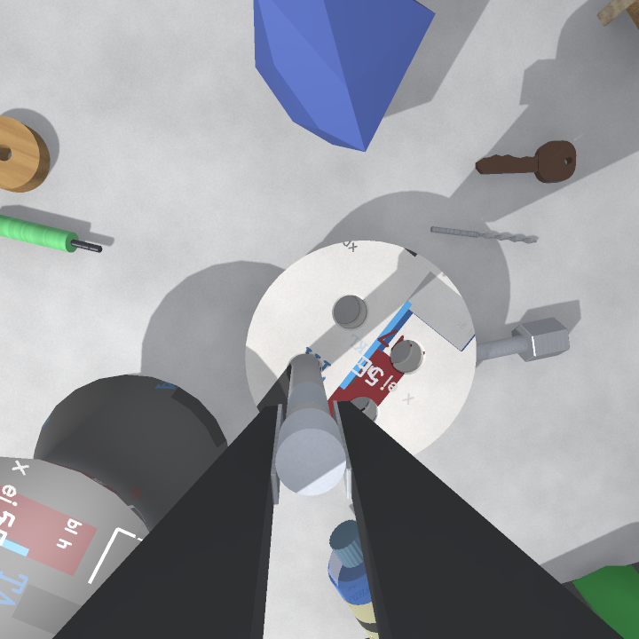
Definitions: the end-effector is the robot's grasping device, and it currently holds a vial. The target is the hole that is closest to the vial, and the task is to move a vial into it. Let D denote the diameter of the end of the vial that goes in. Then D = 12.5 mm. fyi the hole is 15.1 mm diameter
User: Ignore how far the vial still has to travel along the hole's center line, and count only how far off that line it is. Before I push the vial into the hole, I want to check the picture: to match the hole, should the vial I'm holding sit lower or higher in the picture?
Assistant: lower

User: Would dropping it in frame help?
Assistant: Yes

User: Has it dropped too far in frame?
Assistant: No
